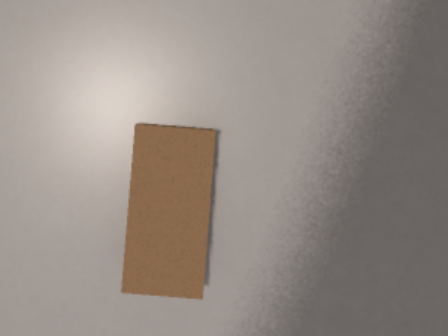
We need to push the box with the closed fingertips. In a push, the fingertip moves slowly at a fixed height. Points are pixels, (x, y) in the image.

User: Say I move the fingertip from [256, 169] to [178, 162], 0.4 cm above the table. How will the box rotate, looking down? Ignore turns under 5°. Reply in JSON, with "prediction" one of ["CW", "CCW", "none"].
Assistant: {"prediction": "CCW"}
